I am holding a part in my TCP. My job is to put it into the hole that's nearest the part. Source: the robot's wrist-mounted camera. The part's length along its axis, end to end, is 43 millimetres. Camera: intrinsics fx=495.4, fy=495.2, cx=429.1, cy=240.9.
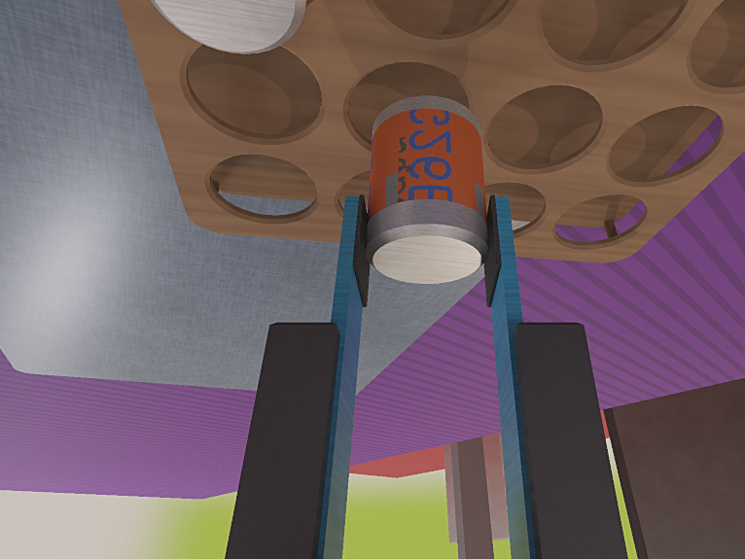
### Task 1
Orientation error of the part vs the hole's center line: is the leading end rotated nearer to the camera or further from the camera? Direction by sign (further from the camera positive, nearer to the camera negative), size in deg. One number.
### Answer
-4.5
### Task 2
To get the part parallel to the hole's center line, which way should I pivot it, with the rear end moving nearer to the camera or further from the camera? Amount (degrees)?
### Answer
nearer, 4.5 deg
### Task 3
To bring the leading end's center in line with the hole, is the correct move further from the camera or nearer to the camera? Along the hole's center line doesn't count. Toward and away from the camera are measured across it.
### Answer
further
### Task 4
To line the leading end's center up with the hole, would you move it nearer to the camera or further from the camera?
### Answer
further
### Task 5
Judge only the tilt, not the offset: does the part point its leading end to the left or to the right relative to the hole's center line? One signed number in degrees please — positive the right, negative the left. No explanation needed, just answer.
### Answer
+2.4
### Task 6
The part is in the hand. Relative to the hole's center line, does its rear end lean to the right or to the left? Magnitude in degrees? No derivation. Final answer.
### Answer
left, 2.4 deg
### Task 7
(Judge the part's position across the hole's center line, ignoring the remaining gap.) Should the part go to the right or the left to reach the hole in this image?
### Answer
The left
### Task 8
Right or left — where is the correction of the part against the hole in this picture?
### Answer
Left
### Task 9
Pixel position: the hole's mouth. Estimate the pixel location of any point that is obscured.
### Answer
(408, 116)
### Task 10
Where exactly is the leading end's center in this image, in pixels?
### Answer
(426, 129)
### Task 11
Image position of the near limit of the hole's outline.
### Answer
(405, 65)
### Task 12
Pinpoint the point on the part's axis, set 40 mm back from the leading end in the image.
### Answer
(427, 250)
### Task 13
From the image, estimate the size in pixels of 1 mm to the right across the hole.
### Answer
3.2
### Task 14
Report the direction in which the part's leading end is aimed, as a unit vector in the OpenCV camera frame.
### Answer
[-0.01, -0.88, 0.48]
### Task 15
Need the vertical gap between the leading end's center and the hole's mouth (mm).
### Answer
10.6 mm
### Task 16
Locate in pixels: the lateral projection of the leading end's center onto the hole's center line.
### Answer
(409, 140)
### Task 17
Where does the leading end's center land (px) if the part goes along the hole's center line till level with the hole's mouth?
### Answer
(425, 105)
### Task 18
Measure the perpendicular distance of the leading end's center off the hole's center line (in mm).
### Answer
6.7 mm
